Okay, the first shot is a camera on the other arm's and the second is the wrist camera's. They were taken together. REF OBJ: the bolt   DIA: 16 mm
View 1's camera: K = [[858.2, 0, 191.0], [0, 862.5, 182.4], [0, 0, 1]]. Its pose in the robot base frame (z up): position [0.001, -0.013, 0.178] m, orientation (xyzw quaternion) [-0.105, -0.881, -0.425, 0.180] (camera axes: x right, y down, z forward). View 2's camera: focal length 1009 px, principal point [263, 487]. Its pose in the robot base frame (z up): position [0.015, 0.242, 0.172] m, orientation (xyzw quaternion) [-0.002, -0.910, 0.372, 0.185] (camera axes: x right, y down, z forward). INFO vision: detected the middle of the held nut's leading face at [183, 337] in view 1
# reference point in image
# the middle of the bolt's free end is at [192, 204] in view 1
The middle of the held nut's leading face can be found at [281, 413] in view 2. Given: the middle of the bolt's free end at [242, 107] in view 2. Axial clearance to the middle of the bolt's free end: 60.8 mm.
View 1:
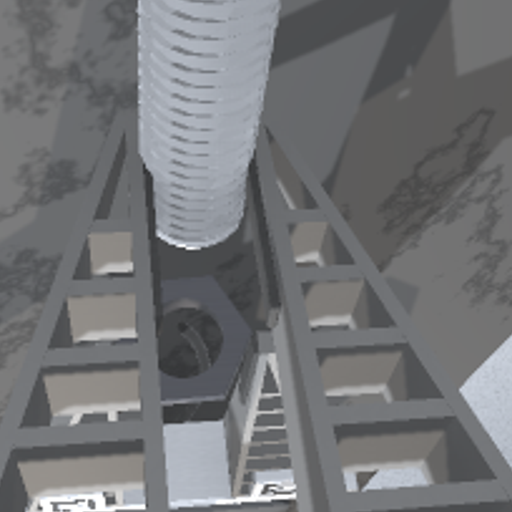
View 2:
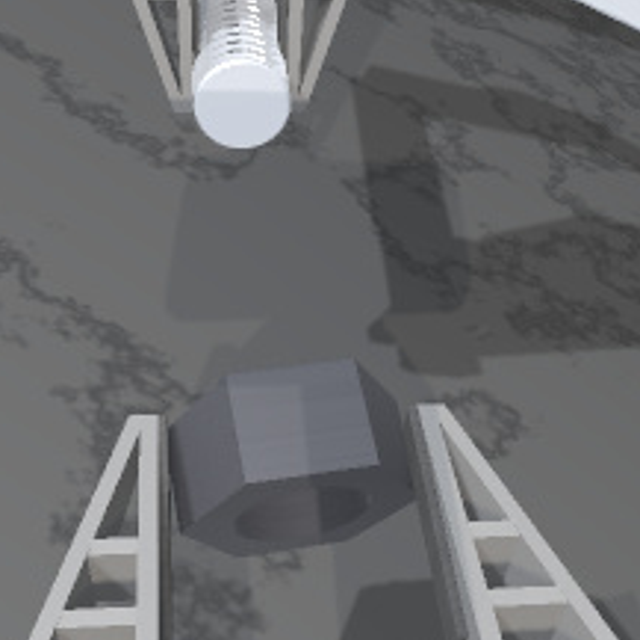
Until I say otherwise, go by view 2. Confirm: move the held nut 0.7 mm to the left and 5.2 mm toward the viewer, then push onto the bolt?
No. Tilt the held nut's tail end 5° to the left and 17° toward the viewer, pivoting on its leading end. Then make that move, and push it straight on.
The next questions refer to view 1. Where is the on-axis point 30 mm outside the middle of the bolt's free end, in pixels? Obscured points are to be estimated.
[184, 294]
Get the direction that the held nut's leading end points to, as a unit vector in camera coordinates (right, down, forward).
[-0.05, -0.29, -0.96]
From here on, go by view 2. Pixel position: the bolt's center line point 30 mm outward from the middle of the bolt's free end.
[255, 225]
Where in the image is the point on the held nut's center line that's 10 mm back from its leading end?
[296, 487]
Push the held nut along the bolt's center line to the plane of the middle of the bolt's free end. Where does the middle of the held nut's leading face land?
[250, 136]
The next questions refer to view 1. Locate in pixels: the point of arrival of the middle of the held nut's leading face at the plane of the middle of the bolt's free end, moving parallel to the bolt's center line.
[197, 176]
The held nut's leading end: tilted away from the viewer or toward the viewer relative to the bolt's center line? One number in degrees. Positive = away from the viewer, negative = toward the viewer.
-18
